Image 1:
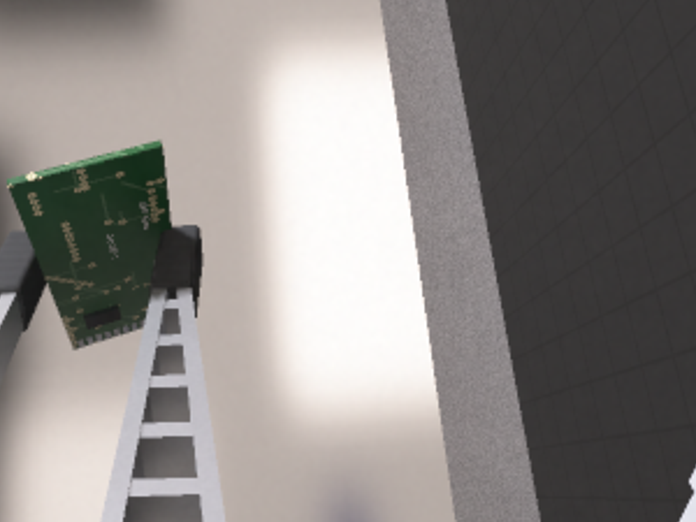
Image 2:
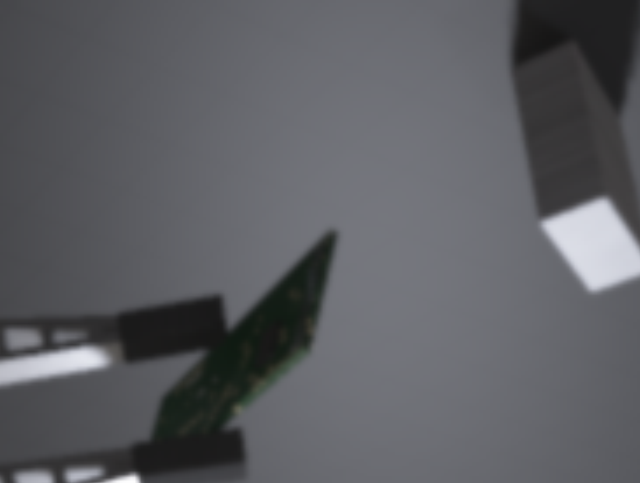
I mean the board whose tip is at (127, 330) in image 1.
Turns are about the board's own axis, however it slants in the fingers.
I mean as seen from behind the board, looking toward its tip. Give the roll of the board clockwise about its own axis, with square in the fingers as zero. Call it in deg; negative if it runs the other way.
-19
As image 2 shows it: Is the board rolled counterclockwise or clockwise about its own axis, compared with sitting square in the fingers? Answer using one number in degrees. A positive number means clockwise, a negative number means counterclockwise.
19
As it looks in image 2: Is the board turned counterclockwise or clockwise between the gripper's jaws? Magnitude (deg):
19 deg clockwise
